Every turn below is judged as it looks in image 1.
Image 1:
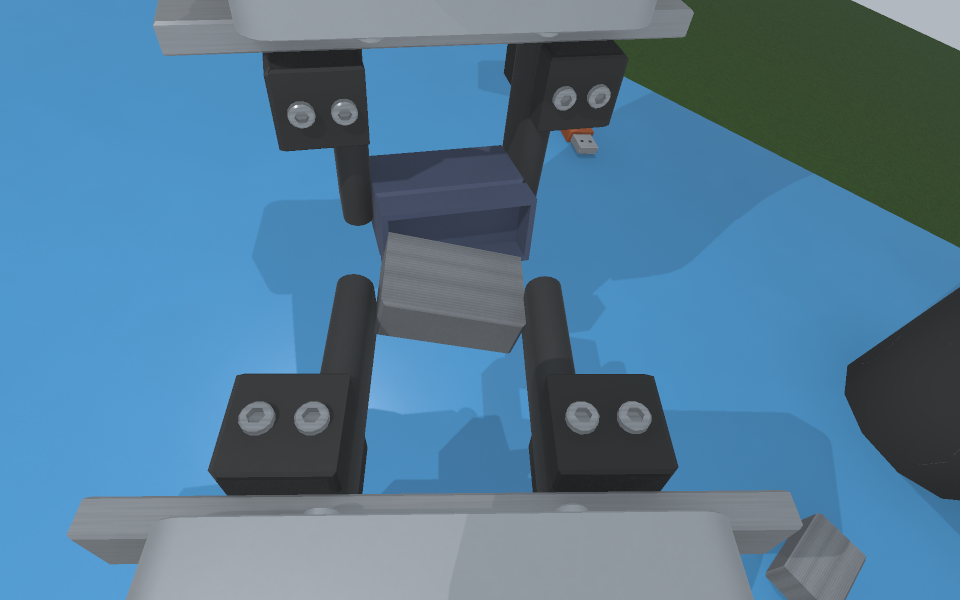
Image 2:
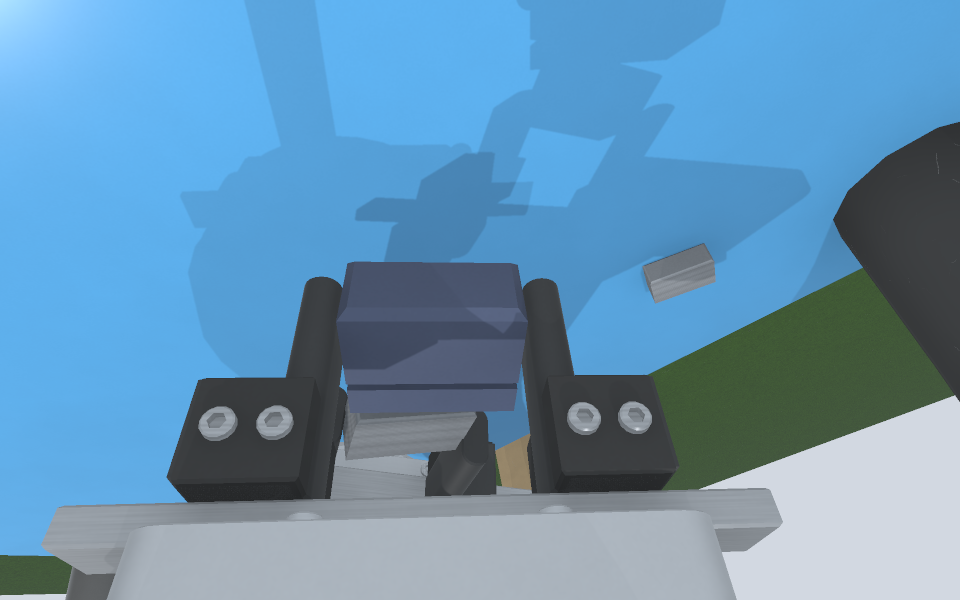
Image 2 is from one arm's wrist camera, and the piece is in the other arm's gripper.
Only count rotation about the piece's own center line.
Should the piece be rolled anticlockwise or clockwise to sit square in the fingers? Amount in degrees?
14 deg anticlockwise
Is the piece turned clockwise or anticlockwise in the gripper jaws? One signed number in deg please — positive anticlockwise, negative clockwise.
-14
